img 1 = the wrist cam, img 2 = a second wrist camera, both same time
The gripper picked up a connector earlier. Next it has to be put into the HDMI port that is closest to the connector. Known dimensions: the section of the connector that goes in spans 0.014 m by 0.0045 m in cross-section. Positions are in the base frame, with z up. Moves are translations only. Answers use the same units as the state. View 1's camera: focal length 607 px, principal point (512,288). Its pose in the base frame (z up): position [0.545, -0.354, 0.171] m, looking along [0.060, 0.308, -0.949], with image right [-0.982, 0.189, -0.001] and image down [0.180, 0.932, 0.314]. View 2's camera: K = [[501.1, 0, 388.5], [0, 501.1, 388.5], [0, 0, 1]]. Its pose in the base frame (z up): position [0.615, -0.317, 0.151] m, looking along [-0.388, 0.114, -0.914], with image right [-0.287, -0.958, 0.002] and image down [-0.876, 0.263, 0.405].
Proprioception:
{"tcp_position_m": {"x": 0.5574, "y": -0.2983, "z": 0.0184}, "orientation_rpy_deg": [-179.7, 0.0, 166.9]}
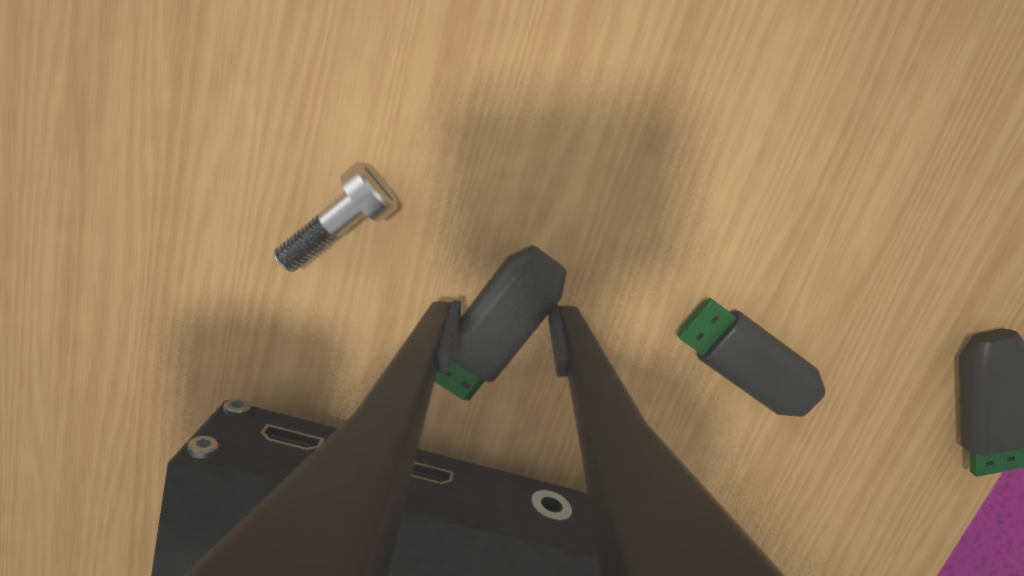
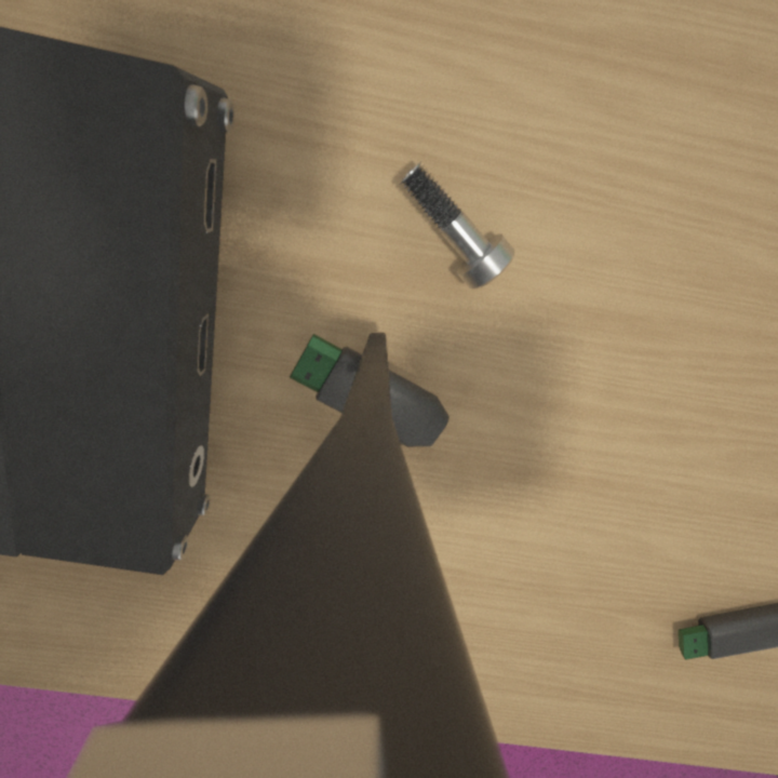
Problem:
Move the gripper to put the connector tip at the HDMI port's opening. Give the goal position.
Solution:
{"x": 0.5688, "y": -0.2762, "z": 0.0231}
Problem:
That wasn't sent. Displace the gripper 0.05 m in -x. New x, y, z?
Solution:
{"x": 0.5074, "y": -0.2983, "z": 0.0184}
